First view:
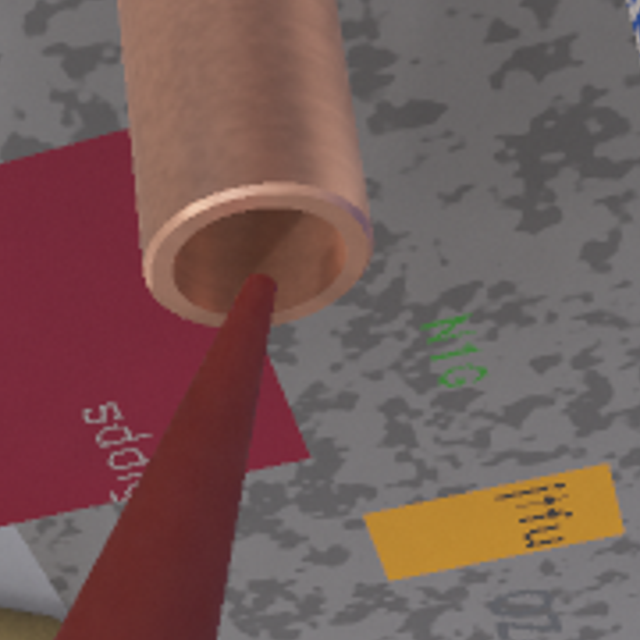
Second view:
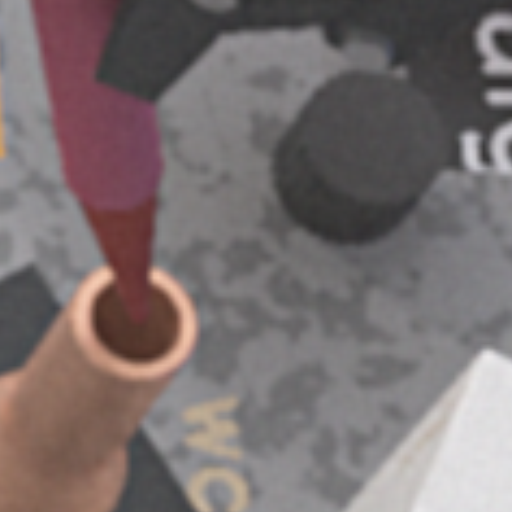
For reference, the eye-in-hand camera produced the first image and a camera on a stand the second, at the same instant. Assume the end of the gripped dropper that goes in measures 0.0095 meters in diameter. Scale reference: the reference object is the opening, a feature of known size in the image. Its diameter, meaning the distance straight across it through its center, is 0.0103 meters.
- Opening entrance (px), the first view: [258, 263]
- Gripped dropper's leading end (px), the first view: [261, 284]
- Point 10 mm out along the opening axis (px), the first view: [276, 399]
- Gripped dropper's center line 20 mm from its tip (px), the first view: [170, 550]
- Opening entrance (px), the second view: [135, 320]
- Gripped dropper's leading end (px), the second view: [139, 315]
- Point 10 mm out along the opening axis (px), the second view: [160, 286]
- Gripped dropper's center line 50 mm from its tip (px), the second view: [97, 79]
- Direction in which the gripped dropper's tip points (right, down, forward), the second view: [0.27, 0.54, 0.80]
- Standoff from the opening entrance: 1.5 mm
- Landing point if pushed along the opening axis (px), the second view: [135, 320]
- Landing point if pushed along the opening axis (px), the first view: [258, 264]
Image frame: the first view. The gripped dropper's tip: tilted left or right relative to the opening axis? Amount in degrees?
Right, 19.7°
